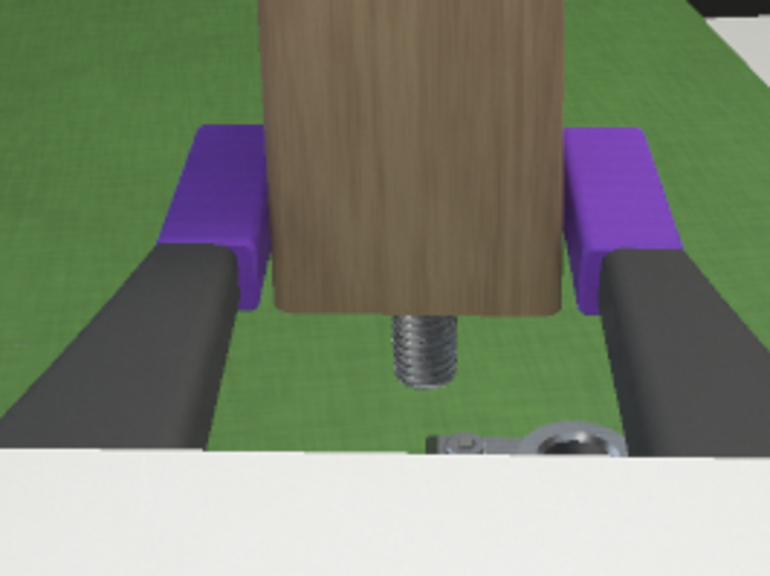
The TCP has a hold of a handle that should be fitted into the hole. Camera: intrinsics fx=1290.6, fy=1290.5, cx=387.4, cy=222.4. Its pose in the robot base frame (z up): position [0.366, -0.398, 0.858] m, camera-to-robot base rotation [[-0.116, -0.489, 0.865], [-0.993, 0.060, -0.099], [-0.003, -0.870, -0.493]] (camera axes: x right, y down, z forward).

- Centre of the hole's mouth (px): [578, 459]
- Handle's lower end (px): [425, 371]
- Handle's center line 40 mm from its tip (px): [418, 76]
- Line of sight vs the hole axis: 51 degrees
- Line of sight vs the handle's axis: 52 degrees
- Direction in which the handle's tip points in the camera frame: [0.03, 0.85, 0.52]
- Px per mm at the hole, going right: 8.1
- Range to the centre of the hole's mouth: 16.5 cm
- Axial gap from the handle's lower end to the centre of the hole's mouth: 10 mm
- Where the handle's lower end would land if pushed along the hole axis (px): [424, 438]
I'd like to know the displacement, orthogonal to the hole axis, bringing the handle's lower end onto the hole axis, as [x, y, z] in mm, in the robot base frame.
[-6.4, -18.5, 0.0]
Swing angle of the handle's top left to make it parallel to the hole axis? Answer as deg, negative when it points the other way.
-1
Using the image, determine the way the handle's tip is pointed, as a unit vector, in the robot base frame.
[0.03, -0.03, -1.00]
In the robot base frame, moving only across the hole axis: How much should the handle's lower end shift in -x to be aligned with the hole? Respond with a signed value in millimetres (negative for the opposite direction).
6
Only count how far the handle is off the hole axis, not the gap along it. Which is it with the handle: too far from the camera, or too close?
Too far from the camera, 2 mm.
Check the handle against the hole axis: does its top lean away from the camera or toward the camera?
Toward
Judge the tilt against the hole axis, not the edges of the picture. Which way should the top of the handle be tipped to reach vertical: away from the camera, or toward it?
away
